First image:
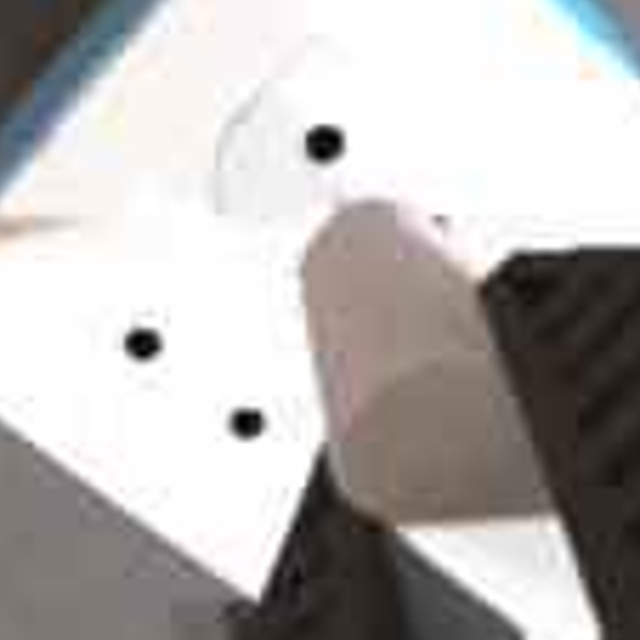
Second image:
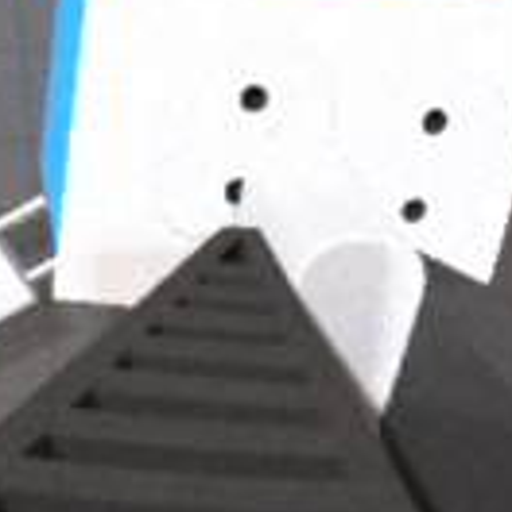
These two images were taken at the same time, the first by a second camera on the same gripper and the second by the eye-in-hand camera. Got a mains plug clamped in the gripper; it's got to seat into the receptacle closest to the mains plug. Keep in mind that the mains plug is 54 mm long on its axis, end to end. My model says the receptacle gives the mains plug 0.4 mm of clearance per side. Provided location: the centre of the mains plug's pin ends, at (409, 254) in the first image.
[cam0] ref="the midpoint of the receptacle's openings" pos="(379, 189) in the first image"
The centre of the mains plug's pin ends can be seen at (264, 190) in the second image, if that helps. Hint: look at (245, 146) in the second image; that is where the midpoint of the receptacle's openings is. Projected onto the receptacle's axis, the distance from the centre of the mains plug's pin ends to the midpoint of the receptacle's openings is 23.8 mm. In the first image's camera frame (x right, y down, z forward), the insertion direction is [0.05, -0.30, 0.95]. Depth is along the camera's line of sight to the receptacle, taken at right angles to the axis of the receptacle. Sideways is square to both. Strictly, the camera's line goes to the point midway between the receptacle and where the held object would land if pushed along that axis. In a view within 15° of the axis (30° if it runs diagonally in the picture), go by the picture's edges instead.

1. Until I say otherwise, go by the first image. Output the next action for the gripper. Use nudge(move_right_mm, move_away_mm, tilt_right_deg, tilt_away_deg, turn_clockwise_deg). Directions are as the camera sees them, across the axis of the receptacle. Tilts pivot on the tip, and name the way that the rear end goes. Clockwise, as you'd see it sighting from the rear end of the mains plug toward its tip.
nudge(-0.2, 0.0, 0, 0, 0)
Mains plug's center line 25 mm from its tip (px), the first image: (449, 348)
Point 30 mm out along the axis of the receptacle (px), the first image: (416, 275)
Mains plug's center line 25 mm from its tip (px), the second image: (292, 255)
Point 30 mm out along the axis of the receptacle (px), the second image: (271, 205)
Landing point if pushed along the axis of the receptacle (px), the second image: (245, 145)
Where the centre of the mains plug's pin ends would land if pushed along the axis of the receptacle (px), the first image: (380, 188)
